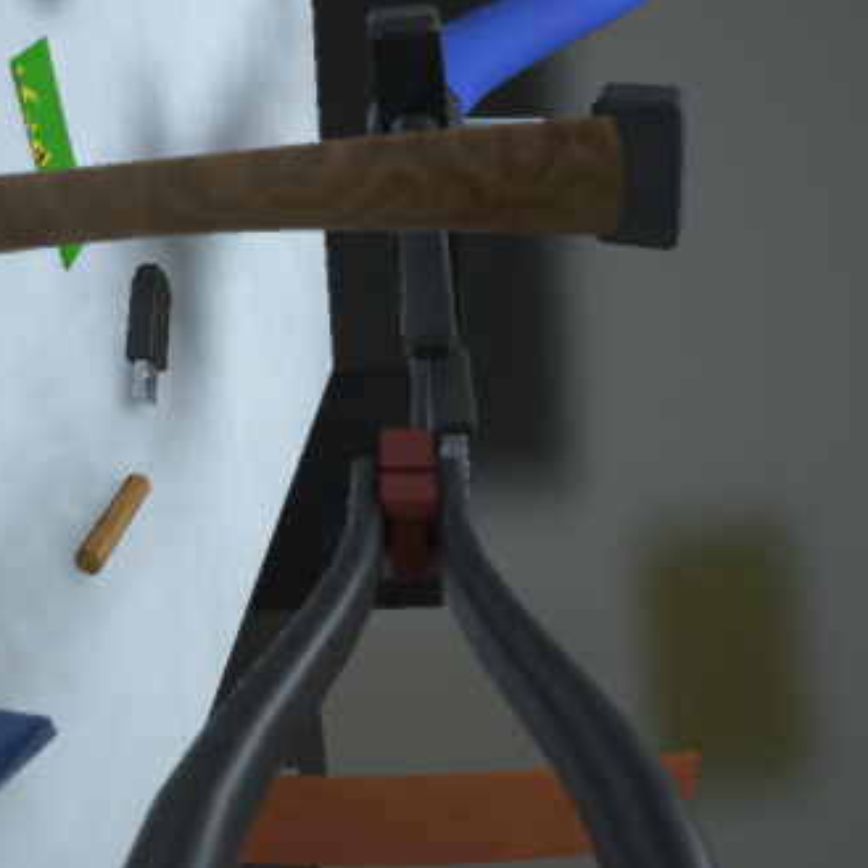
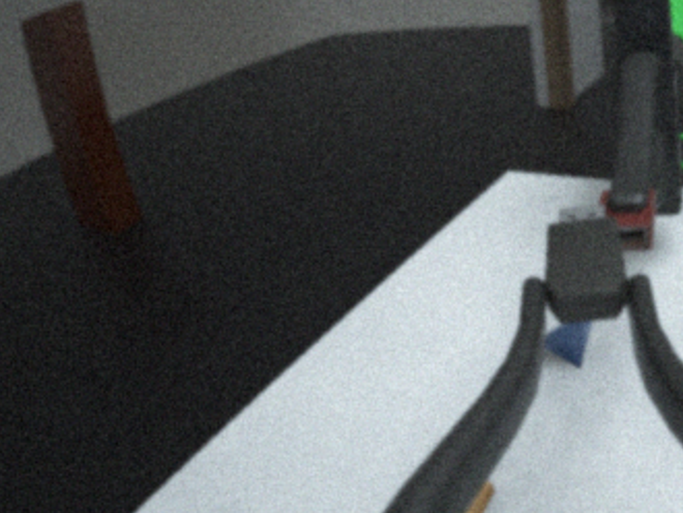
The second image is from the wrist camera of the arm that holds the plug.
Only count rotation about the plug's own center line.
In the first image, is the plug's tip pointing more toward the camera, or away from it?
Toward

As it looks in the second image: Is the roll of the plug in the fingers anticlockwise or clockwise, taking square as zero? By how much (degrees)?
5.2 deg anticlockwise
